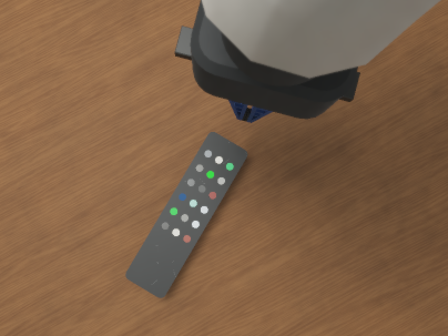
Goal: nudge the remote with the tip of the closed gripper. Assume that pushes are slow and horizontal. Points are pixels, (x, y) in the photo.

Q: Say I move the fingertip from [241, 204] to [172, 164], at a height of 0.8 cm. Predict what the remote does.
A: It slides, and turns counterclockwise by about 40° (seen from above).
